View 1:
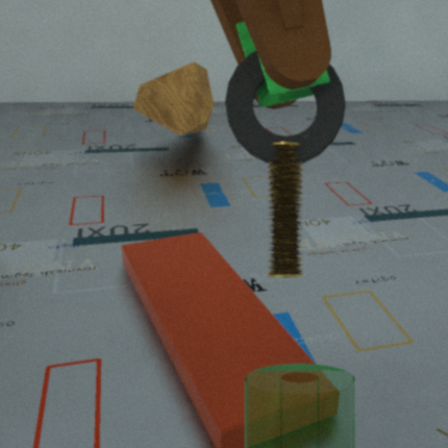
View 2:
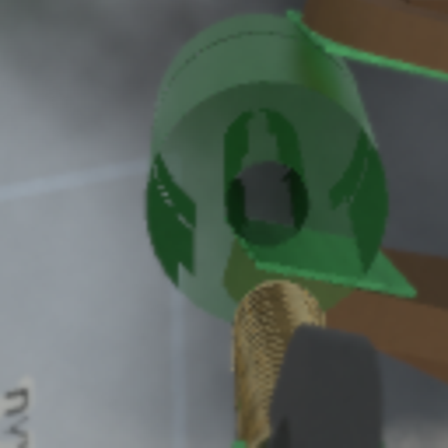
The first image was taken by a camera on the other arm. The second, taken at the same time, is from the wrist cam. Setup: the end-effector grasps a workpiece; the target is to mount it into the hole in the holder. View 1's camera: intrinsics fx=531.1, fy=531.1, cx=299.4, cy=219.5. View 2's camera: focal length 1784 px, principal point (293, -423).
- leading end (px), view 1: (285, 276)
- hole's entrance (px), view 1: (299, 377)
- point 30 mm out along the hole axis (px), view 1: (299, 193)
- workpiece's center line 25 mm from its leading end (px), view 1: (285, 122)
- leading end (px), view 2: (278, 324)
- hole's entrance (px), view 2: (267, 204)
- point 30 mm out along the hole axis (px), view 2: (284, 370)
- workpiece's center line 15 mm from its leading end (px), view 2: (289, 427)
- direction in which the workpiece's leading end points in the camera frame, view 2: [-0.05, 0.04, 1.00]
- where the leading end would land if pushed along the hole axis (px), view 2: (269, 238)
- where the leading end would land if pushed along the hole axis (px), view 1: (285, 378)
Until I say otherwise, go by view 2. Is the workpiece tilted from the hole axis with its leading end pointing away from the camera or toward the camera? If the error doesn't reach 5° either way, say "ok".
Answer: ok
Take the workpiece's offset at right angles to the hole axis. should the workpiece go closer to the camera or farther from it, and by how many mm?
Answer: closer to the camera, 2.5 mm
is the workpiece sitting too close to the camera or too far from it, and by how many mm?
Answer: too far from the camera, 2.5 mm
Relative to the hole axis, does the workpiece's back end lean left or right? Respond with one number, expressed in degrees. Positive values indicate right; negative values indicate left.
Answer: 0.0
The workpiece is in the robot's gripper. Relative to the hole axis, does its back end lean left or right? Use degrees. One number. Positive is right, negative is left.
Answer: 0.0
